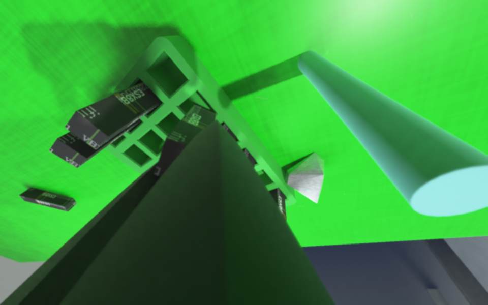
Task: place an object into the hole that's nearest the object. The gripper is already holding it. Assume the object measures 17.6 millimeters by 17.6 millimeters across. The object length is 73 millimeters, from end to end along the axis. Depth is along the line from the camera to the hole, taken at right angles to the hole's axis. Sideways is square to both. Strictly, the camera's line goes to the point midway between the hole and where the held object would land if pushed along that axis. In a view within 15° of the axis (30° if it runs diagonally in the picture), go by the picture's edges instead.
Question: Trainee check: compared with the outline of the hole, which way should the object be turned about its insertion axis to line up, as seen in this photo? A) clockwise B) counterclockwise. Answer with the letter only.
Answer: A
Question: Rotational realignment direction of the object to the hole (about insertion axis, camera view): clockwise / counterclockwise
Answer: clockwise
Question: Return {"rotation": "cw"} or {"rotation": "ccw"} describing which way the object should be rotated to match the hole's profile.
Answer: {"rotation": "cw"}
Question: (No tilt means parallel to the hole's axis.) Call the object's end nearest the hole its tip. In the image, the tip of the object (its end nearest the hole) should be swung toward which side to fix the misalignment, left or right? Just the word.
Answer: right
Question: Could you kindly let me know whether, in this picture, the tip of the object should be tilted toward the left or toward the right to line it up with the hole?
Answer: The tip should be tilted toward the right.
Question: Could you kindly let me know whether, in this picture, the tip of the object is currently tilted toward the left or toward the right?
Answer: The tip is tilted toward the left.
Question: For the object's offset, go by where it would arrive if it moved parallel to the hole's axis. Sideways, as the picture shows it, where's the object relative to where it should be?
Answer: Too far right
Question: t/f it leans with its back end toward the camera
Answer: true
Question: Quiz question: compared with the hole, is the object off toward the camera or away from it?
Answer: Away from it
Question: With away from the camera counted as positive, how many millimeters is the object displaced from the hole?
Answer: 1.7 mm
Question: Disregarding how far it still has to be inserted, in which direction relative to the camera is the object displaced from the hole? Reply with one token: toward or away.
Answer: away
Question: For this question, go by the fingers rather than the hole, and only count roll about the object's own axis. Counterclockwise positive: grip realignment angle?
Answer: -27°
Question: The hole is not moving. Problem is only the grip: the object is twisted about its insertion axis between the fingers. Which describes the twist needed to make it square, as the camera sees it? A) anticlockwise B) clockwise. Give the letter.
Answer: B
